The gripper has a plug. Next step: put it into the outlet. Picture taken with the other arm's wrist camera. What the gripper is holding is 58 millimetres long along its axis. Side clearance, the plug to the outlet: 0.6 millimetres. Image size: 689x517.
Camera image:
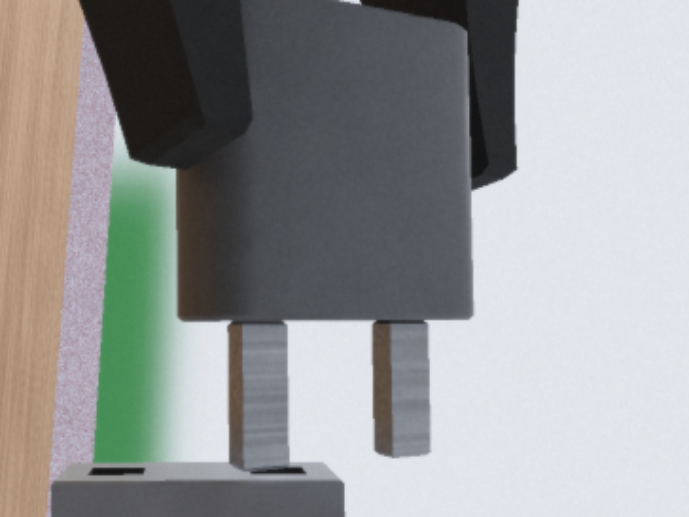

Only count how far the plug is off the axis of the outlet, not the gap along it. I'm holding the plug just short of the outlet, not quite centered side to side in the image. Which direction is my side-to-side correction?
Leftward.

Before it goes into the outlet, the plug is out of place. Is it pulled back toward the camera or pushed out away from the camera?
Pulled back

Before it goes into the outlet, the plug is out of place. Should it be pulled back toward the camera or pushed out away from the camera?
Pushed out

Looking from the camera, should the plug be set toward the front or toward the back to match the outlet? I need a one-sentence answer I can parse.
It should be set toward the back.
